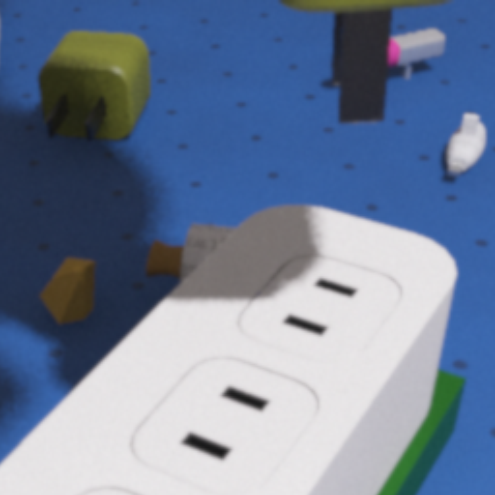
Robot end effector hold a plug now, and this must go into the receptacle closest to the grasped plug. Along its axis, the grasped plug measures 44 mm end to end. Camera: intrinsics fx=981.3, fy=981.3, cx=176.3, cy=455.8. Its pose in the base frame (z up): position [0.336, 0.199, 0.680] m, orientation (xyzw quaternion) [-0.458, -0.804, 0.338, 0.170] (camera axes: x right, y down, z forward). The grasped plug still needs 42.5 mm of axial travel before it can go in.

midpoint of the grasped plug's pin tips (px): (356, 101)
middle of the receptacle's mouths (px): (320, 305)
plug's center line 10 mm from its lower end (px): (360, 32)
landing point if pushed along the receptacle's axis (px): (333, 332)
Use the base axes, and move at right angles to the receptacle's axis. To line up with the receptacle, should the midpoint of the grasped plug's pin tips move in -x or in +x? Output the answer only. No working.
-x
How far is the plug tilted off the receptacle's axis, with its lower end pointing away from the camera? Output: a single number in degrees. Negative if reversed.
-1
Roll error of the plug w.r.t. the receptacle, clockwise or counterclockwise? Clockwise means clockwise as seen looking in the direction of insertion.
counterclockwise
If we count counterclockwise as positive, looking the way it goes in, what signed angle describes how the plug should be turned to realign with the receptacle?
-29°
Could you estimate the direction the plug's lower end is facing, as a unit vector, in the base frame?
[0.00, 0.04, -1.00]
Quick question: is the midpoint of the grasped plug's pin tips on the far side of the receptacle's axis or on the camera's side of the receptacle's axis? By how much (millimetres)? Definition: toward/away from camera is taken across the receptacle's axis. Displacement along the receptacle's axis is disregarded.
7.4 mm to the camera's side
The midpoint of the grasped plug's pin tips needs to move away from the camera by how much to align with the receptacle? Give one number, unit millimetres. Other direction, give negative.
7.4
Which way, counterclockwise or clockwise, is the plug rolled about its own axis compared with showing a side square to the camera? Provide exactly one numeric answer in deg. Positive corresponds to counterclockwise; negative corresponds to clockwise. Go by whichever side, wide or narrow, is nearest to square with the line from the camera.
7
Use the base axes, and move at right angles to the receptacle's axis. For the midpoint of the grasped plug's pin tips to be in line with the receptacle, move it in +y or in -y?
-y
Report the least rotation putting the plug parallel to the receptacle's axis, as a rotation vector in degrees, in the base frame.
[-2, 0, 0]
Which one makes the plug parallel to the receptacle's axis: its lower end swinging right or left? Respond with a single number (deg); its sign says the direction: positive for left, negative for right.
2
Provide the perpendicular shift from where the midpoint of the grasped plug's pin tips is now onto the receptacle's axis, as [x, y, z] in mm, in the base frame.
[-5.8, -5.3, 0.0]
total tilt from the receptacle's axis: 2 deg
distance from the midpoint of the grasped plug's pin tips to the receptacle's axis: 7.9 mm
